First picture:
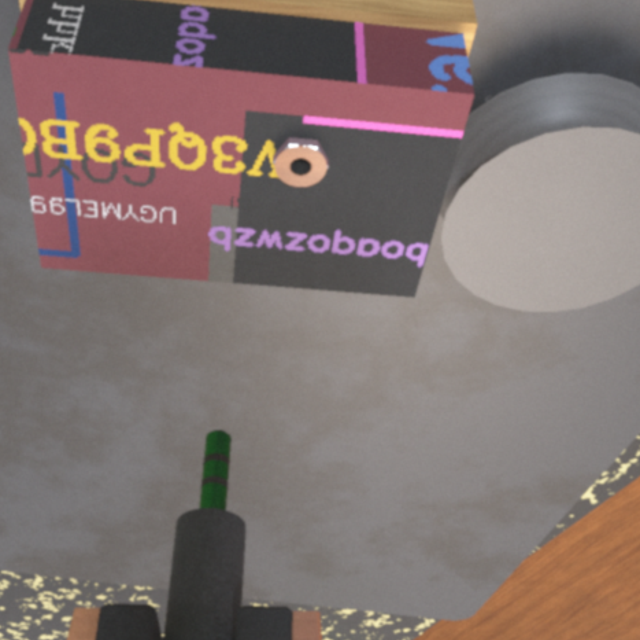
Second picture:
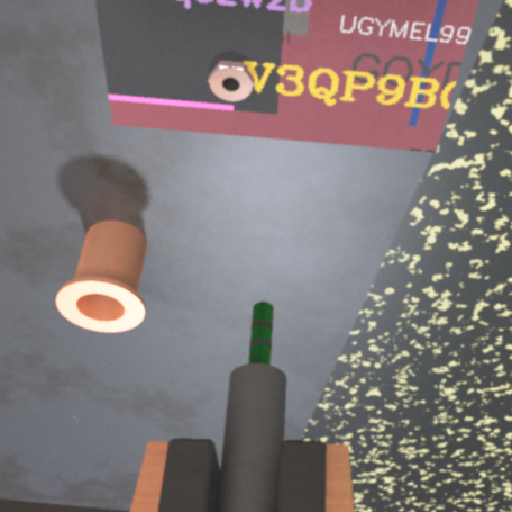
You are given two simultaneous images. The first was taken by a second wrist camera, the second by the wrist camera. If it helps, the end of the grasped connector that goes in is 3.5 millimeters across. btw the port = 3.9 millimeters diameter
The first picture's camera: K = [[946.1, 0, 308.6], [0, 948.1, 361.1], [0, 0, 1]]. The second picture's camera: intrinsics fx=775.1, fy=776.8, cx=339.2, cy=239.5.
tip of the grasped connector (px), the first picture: (218, 434)
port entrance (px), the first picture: (300, 166)
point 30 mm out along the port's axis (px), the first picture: (299, 291)
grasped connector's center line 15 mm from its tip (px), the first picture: (210, 532)
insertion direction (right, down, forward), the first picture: [0.00, -0.78, 0.63]
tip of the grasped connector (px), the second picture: (263, 305)
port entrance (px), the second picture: (231, 84)
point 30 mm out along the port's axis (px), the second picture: (216, 183)
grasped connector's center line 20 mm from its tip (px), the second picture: (255, 413)
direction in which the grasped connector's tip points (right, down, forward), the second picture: [-0.01, -0.76, 0.65]
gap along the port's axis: 58 mm
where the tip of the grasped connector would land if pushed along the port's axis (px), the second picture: (280, 88)
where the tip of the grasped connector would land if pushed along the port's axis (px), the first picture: (239, 161)
